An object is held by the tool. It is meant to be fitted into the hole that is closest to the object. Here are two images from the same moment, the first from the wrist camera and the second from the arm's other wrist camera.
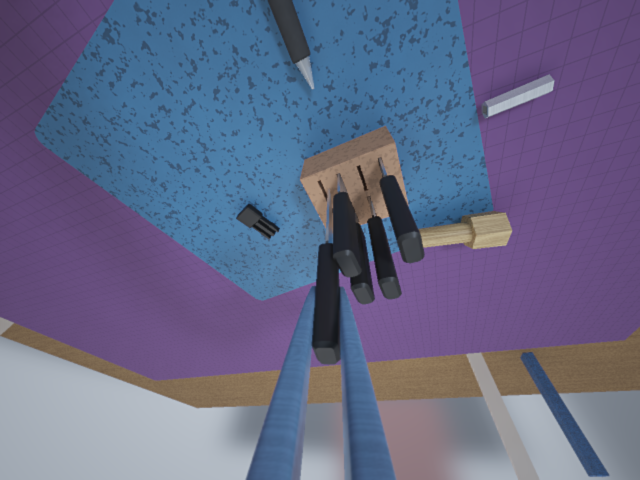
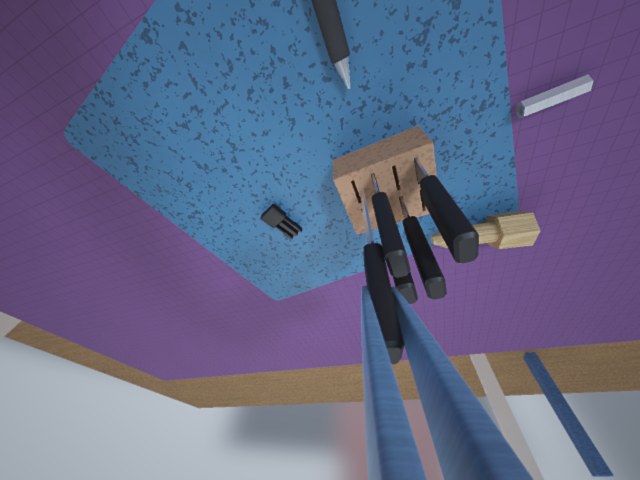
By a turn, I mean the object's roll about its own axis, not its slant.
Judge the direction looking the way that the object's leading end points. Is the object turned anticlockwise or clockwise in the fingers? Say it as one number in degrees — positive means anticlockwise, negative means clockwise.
7.4
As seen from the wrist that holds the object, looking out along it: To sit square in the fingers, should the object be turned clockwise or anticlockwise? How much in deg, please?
7.4° clockwise
